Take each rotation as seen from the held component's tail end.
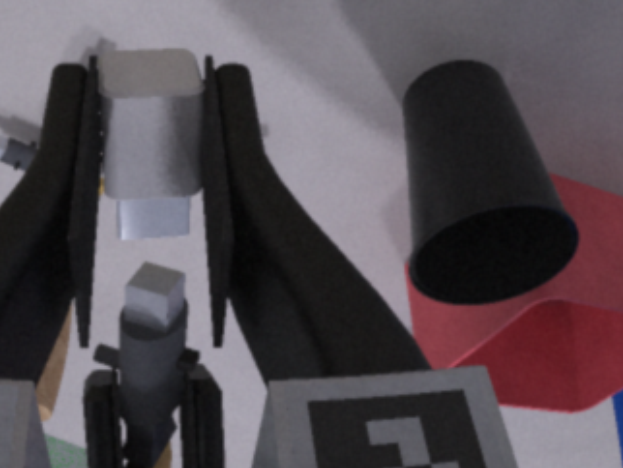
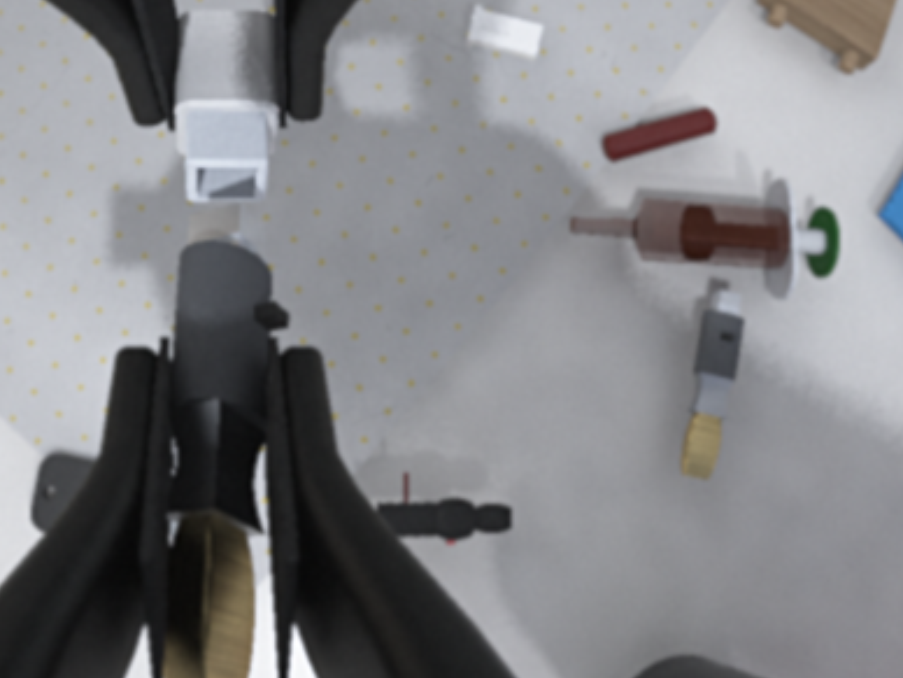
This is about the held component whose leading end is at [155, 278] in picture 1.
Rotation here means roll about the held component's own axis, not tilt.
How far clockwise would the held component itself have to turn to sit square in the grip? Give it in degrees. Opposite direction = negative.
29

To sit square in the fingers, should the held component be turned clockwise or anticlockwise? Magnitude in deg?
29° clockwise
